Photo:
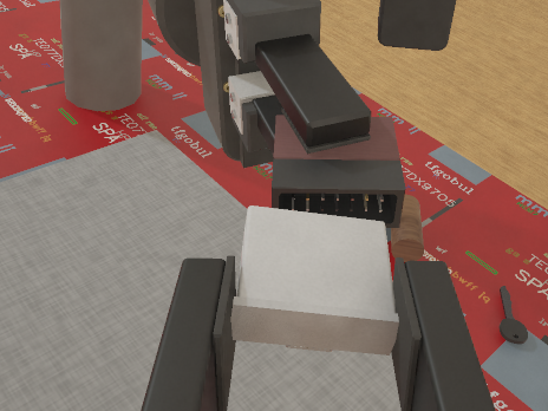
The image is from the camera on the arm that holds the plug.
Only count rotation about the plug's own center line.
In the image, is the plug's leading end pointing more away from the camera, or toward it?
away
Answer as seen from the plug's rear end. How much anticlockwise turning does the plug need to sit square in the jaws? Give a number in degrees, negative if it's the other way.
8
